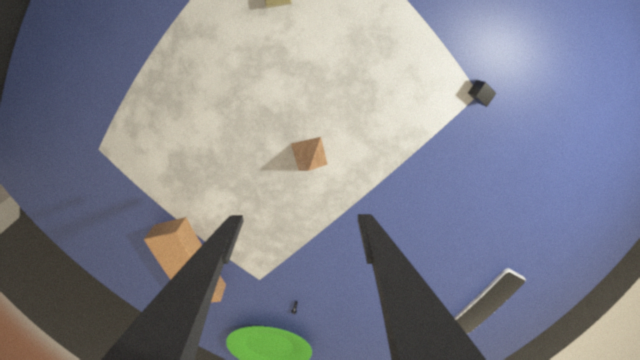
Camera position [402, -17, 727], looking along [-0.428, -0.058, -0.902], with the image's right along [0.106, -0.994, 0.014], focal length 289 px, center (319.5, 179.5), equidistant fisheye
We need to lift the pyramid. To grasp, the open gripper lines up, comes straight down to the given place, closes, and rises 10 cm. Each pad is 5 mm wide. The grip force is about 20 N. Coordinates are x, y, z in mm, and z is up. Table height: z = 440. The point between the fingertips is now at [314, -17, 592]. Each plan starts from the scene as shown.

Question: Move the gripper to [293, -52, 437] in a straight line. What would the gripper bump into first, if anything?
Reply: The pyramid

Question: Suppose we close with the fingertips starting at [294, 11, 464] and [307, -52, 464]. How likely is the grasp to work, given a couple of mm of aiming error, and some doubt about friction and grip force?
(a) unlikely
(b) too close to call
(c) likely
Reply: b

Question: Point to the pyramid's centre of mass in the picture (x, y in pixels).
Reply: [309, 157]

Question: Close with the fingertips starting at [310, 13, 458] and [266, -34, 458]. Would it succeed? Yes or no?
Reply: No

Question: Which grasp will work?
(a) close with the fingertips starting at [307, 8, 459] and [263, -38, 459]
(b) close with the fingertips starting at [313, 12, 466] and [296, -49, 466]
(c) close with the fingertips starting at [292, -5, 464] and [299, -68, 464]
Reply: (c)

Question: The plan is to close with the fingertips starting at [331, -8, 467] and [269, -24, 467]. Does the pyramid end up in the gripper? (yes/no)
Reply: yes
